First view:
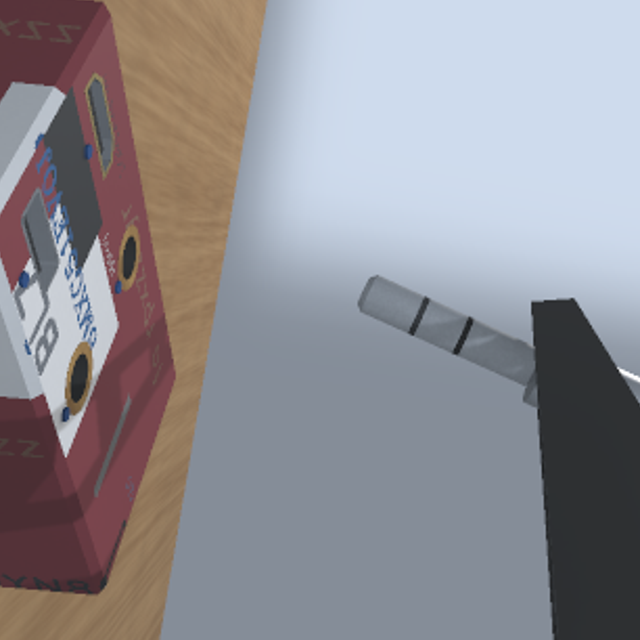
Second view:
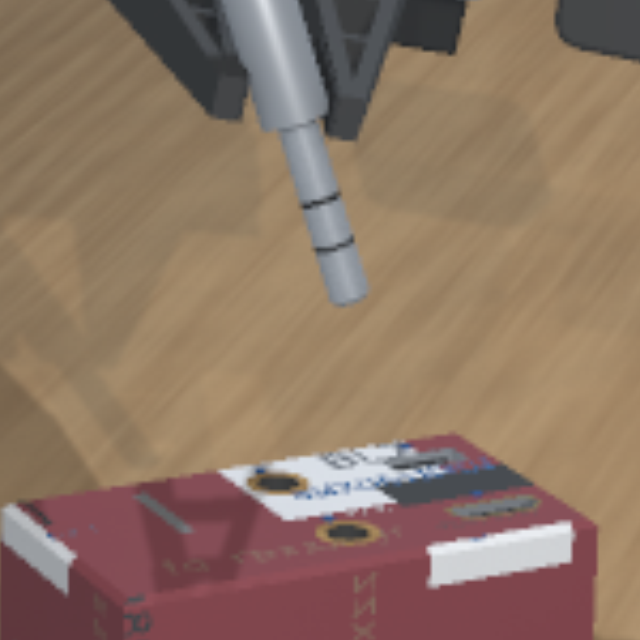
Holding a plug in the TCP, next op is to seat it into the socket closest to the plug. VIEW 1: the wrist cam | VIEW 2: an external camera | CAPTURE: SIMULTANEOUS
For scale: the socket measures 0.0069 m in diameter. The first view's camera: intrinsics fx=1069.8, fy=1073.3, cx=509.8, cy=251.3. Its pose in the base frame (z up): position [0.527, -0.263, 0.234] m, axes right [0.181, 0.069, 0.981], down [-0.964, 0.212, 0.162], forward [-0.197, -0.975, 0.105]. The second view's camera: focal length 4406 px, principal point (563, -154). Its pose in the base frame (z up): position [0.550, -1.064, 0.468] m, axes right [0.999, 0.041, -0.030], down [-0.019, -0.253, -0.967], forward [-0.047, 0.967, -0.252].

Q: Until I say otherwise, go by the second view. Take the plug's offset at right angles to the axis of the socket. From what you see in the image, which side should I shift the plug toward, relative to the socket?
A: The right
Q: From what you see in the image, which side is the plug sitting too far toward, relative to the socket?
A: The left
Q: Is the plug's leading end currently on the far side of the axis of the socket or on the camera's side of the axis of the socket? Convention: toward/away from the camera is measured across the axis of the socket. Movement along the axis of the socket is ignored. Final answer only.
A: Far side
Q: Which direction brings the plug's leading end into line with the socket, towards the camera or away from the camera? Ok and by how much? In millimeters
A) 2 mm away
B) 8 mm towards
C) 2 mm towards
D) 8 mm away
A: C
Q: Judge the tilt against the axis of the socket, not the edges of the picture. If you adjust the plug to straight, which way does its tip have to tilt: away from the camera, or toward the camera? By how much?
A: Away from the camera, 3.7 degrees
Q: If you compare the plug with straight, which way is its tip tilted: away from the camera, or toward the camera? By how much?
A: Toward the camera, 3.7 degrees
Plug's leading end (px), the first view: (363, 290)
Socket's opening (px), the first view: (129, 257)
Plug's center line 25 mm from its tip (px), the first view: (508, 356)
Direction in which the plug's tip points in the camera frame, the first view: [-0.91, -0.42, -0.07]
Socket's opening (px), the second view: (347, 533)
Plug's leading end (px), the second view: (351, 301)
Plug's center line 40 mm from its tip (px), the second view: (277, 57)
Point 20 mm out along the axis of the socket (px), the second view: (351, 410)
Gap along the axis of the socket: 37 mm
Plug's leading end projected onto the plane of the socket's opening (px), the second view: (343, 527)
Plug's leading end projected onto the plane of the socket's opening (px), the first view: (123, 266)
